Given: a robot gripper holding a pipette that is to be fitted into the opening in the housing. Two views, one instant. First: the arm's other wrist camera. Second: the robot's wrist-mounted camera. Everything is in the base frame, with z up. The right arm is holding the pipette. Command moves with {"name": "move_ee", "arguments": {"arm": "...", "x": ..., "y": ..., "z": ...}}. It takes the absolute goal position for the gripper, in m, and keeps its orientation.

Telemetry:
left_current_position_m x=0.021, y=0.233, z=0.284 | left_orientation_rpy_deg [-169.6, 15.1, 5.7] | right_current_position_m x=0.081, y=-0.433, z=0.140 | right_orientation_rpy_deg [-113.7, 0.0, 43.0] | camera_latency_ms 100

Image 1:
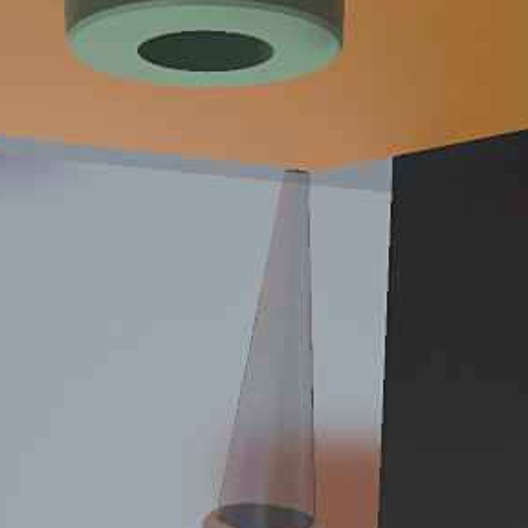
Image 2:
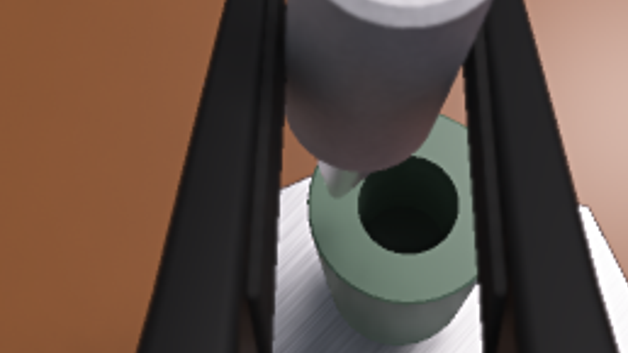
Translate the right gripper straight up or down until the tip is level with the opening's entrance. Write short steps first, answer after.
Now at x=0.081, y=-0.433, z=0.140
Move by x=0.000, y=0.000, z=-0.010
x: 0.081 + 0.000 = 0.081
y: -0.433 + 0.000 = -0.433
z: 0.140 - 0.010 = 0.130
Final answer: {"name": "move_ee", "arguments": {"arm": "right", "x": 0.081, "y": -0.433, "z": 0.130}}

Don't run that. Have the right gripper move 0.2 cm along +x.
{"name": "move_ee", "arguments": {"arm": "right", "x": 0.083, "y": -0.433, "z": 0.140}}
